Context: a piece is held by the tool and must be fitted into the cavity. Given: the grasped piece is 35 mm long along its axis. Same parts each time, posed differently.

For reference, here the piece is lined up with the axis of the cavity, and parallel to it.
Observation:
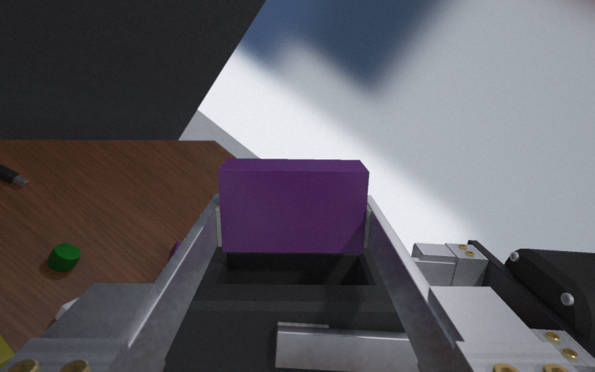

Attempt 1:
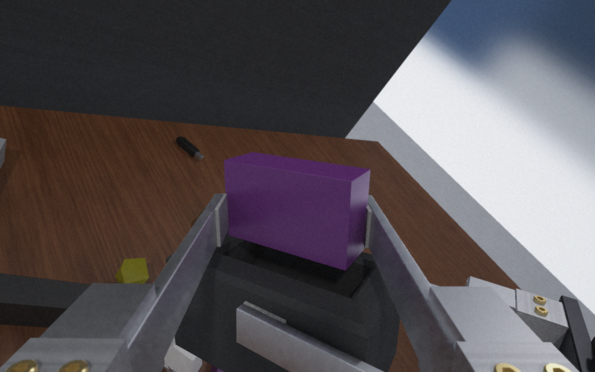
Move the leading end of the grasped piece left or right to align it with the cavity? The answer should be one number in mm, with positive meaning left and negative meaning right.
-0.6
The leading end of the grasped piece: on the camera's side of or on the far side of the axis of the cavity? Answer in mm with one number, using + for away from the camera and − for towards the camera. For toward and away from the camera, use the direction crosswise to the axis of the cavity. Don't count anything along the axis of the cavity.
-0.9
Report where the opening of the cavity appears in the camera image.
[294, 257]
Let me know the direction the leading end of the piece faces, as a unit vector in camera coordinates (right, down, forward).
[-0.01, 0.95, 0.30]

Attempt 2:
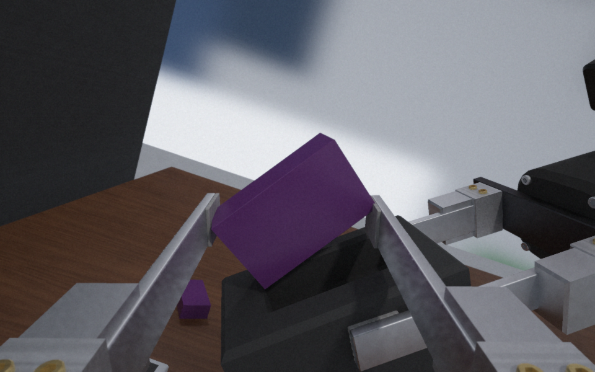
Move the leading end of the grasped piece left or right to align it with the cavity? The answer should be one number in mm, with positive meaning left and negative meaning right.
-4.0
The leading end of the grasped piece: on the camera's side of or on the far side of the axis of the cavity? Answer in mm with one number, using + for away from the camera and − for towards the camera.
6.9
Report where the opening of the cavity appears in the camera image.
[332, 264]
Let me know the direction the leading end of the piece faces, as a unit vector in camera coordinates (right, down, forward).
[0.55, 0.76, 0.35]

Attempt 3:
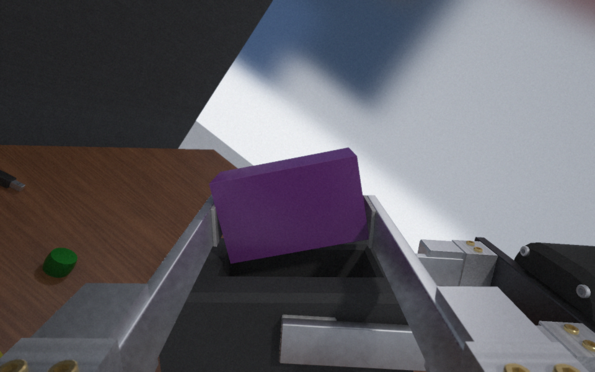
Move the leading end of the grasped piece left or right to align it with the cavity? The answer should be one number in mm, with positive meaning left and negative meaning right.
0.8
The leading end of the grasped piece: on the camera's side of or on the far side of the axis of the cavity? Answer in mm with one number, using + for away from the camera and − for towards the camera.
3.3
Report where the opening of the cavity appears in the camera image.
[296, 258]
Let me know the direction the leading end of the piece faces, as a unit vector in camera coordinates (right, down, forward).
[0.19, 0.95, 0.26]

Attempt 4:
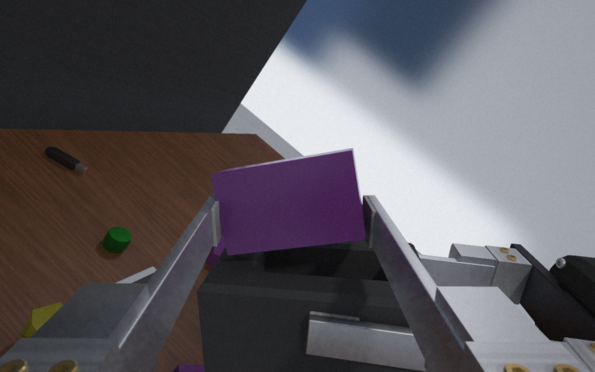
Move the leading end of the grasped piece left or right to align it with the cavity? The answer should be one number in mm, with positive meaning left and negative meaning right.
-12.9
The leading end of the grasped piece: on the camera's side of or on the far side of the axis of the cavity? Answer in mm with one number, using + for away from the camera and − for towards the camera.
-7.5
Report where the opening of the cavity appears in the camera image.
[326, 258]
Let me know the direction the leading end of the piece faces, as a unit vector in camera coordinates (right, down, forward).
[0.18, 0.98, 0.13]
